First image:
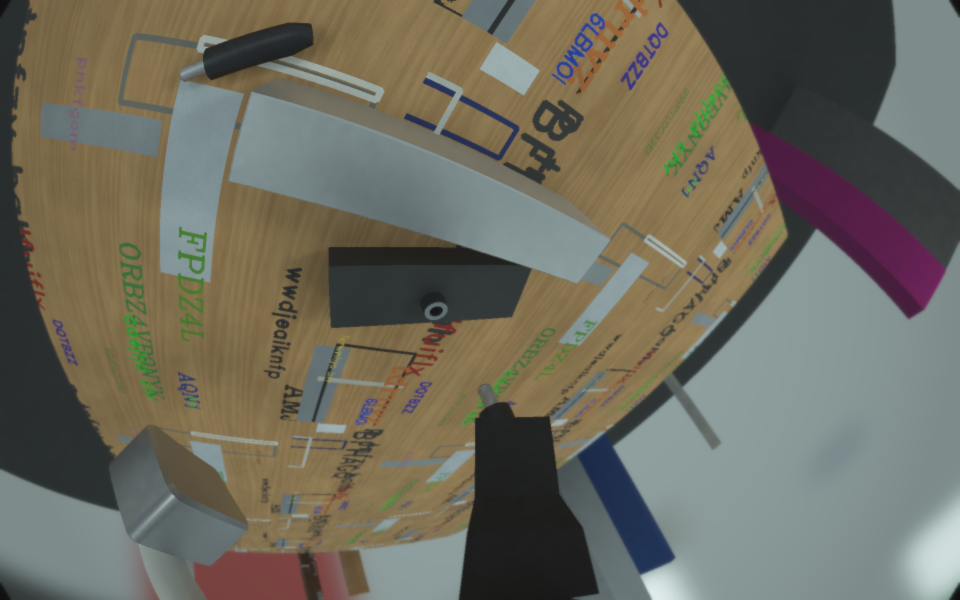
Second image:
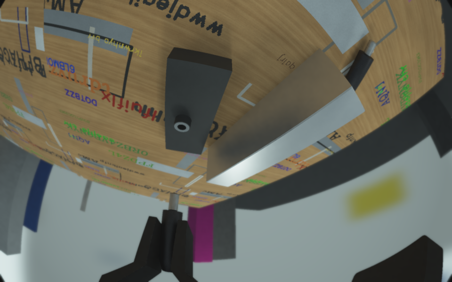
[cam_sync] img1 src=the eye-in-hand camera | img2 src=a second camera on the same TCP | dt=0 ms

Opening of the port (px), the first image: (436, 311)
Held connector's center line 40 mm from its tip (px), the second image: (169, 260)
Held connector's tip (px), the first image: (483, 386)
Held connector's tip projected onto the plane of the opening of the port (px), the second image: (184, 132)
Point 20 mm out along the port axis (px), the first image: (448, 344)
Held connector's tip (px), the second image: (174, 193)
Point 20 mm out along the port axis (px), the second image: (176, 152)
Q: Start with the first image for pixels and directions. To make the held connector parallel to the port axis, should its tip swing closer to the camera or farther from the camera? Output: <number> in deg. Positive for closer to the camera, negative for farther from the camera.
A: 0
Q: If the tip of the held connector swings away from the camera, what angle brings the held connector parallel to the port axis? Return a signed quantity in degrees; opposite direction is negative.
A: 0
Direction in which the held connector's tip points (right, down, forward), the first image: [-0.34, -0.65, 0.67]
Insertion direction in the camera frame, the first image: [-0.33, -0.65, 0.68]
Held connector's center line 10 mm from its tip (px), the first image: (493, 408)
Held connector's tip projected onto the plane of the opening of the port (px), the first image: (450, 307)
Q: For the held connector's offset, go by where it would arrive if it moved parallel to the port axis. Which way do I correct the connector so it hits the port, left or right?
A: left
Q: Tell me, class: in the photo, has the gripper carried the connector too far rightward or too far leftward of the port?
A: It has carried it too far rightward.
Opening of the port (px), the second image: (181, 127)
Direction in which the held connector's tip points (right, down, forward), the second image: [0.01, -0.84, 0.55]
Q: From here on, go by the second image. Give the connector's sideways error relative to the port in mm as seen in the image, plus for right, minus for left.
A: +2.4 mm
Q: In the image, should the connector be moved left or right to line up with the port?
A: Left
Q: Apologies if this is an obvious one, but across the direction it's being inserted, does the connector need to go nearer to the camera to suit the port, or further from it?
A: nearer
